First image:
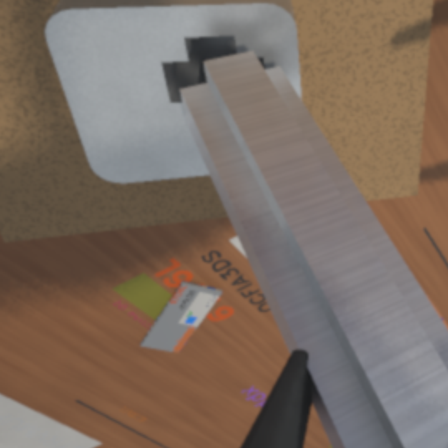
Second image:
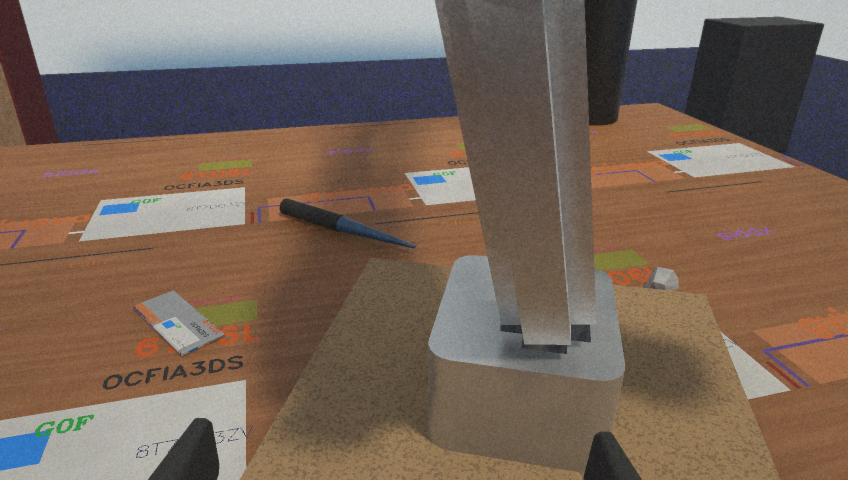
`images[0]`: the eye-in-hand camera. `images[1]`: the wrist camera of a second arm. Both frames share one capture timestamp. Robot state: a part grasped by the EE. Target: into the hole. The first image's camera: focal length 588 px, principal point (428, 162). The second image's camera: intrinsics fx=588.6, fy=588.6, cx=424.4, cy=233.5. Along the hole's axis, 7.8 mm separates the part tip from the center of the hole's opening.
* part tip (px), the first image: (232, 92)
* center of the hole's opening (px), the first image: (216, 80)
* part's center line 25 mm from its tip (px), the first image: (266, 156)
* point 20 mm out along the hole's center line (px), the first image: (214, 120)
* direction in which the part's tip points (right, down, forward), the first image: [-0.51, -0.67, 0.54]
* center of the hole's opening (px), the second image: (545, 324)
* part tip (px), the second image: (548, 310)
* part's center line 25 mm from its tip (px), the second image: (541, 246)
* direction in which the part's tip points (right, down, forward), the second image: [0.21, 0.73, 0.65]
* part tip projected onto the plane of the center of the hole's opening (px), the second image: (545, 332)
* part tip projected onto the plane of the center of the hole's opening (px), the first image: (232, 78)

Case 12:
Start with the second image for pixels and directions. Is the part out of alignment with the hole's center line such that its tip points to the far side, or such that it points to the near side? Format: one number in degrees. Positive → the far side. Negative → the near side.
17.7

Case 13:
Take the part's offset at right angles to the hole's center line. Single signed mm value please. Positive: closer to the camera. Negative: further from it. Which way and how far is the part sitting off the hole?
4.1

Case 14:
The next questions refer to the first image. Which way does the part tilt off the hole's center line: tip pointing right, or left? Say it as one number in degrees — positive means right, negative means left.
-18.3

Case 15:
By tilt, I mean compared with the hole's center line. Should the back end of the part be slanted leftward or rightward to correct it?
It should be slanted leftward.

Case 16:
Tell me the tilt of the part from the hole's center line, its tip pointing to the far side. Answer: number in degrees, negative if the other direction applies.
-7.3
